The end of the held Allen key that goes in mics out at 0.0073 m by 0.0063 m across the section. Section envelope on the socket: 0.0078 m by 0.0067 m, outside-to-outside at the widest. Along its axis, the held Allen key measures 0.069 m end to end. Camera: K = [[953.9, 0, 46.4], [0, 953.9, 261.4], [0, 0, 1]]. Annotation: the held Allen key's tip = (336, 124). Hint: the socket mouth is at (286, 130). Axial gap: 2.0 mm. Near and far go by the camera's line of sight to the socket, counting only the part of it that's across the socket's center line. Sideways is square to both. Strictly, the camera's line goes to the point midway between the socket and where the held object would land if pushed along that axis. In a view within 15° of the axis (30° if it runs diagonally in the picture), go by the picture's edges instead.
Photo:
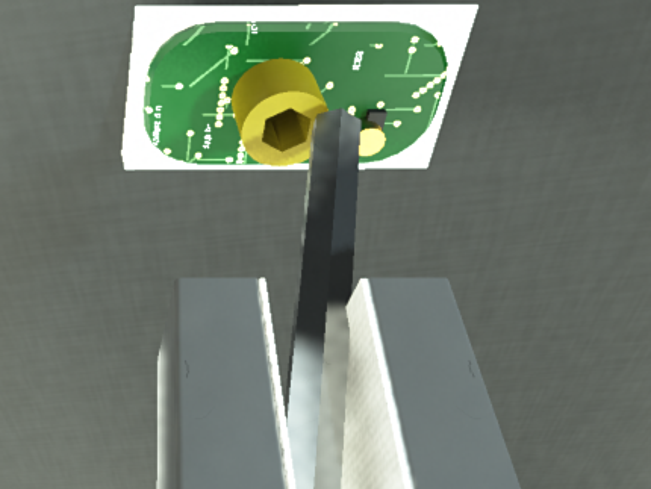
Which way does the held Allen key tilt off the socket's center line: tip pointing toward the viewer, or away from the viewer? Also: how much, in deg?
4° toward

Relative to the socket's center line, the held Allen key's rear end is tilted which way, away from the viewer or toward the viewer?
away

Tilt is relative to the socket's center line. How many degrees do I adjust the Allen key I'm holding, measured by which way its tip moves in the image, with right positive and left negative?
-18°

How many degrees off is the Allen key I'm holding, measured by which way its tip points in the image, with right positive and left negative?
18°

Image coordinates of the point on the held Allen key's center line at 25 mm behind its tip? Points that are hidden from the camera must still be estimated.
(326, 255)

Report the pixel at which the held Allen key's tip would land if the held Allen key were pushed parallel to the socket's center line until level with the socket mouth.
(333, 117)

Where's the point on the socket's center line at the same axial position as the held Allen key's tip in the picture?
(288, 137)
